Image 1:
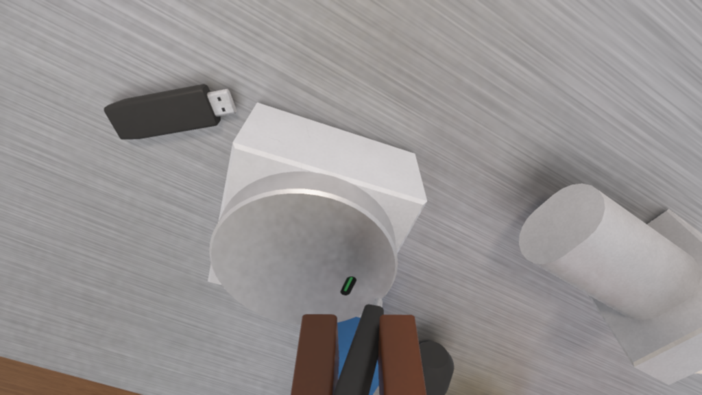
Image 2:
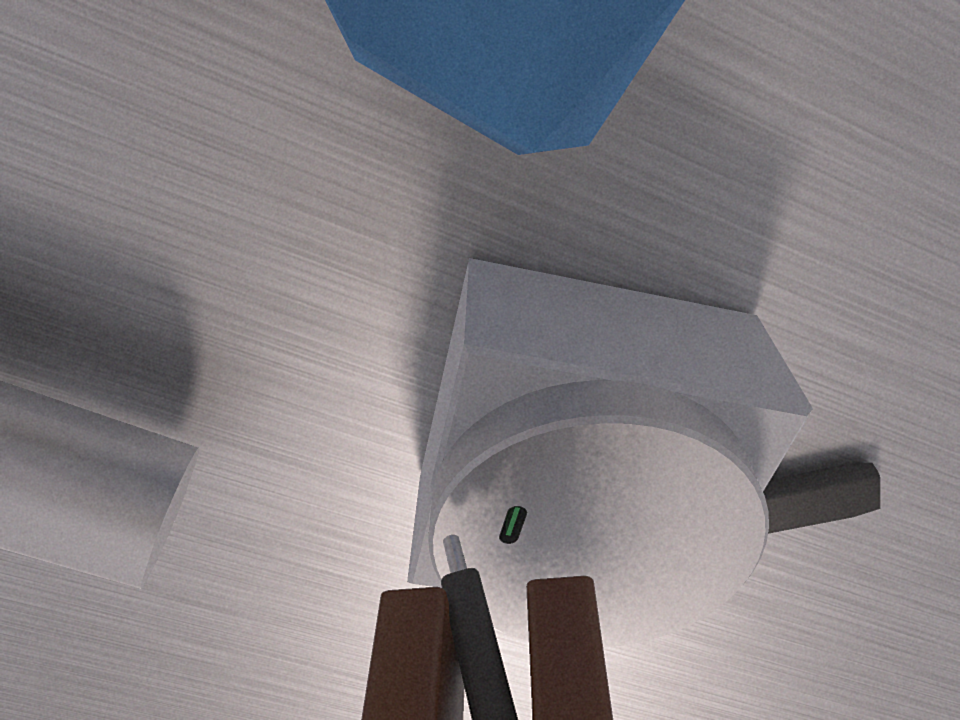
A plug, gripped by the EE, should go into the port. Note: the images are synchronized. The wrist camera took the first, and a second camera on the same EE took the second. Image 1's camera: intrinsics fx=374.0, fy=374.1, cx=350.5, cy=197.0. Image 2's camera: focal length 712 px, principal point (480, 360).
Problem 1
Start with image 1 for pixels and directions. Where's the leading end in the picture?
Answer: (378, 309)

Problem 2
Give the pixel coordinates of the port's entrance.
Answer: (348, 286)

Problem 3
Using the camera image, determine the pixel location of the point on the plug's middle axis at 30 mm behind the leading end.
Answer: (354, 386)

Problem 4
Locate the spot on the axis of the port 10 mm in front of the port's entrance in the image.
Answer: (347, 312)

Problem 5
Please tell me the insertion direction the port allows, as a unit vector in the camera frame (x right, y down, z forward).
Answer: [0.02, -0.57, 0.82]

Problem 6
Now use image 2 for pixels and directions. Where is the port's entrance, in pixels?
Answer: (512, 525)

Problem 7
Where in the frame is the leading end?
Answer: (453, 546)

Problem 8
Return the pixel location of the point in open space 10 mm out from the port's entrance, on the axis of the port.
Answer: (514, 575)

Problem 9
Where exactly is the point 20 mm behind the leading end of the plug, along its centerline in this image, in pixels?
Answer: (485, 677)

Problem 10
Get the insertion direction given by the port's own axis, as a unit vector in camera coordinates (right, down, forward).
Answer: [0.01, -0.56, 0.83]

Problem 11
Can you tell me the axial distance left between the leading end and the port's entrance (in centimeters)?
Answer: 0.62 cm

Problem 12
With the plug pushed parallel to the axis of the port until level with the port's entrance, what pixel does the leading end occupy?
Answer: (454, 516)

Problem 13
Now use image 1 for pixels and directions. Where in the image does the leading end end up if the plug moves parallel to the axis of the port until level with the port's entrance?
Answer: (377, 293)

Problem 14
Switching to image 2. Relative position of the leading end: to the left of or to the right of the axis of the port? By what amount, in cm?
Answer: Left, 0.94 cm

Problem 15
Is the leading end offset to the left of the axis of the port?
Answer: Yes

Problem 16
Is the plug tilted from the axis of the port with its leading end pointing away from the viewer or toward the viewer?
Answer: Toward

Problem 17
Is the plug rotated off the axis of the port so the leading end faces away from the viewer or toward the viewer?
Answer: Toward

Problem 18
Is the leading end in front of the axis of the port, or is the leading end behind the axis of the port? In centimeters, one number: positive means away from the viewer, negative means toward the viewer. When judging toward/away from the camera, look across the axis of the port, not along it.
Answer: -0.18

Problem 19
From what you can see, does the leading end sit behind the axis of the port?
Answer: No

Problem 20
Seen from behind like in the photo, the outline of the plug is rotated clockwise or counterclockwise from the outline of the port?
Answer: counterclockwise

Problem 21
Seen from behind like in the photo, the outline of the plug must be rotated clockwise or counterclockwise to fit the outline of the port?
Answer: clockwise

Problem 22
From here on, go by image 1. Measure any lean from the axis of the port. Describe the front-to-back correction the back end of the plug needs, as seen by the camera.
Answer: Leaning away from the camera

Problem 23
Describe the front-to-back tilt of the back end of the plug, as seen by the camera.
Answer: Leaning toward the camera
